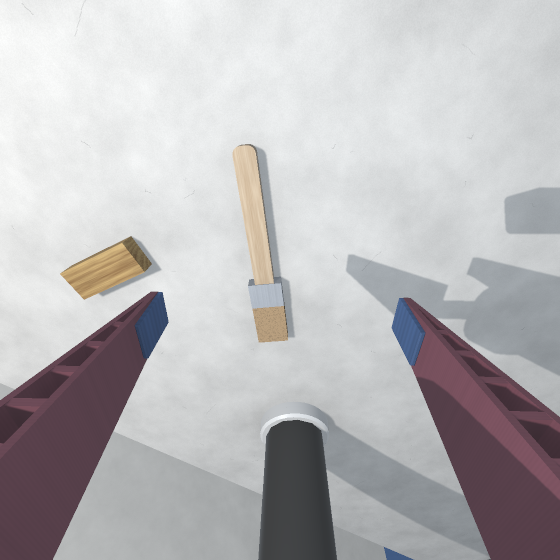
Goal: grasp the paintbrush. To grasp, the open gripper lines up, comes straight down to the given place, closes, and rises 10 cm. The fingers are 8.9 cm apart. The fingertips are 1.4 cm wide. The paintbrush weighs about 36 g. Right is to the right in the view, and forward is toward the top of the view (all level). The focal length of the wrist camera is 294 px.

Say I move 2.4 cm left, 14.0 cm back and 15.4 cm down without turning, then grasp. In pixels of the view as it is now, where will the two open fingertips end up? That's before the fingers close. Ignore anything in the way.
(218, 332) and (301, 334)

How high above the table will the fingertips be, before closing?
0.4 cm

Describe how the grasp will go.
It's held firmly, and lifts cleanly.

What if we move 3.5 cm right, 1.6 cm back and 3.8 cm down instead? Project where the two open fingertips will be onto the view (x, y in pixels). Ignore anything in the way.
(262, 291) and (431, 295)

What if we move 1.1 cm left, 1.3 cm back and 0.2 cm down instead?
(146, 330) and (359, 336)
